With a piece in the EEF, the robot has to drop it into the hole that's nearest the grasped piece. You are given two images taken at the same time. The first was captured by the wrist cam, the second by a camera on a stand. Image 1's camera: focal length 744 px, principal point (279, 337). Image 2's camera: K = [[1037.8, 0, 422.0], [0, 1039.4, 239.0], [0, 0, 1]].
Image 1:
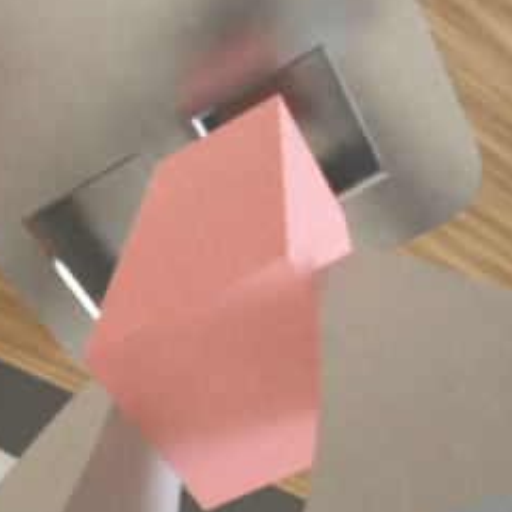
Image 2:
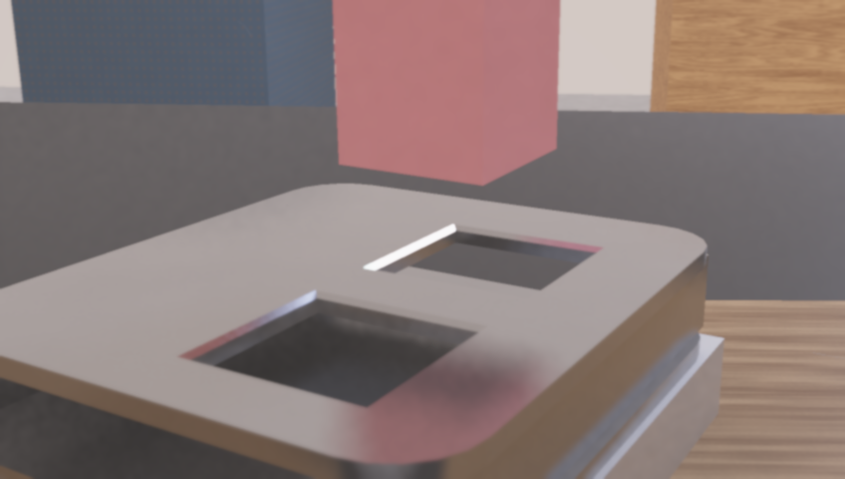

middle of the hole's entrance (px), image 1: (293, 148)
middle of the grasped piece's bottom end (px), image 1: (251, 188)
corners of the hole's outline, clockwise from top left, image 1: (197, 121), (323, 48), (384, 173), (266, 236)
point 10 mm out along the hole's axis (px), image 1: (295, 160)
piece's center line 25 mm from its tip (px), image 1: (249, 235)
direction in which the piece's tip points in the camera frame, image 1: [-0.02, -0.52, 0.85]
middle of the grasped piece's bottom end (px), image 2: (450, 156)
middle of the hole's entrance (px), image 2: (487, 257)
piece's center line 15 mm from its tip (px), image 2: (449, 74)
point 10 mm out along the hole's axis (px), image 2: (487, 208)
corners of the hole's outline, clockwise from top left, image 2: (370, 267), (455, 226), (597, 248), (526, 296)
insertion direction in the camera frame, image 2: [0.01, 0.96, 0.29]
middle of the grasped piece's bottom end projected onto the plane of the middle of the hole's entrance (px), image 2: (450, 269)
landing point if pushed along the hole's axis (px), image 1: (251, 159)
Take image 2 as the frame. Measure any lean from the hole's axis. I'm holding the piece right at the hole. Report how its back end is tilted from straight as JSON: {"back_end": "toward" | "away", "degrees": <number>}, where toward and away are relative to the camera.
{"back_end": "toward", "degrees": 2}
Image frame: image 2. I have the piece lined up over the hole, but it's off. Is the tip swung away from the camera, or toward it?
Away from the camera.
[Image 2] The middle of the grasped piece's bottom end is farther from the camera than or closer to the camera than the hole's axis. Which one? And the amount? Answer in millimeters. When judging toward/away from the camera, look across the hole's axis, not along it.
7.6 mm closer
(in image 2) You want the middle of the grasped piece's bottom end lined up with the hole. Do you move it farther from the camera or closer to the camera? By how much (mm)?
7.6 mm farther
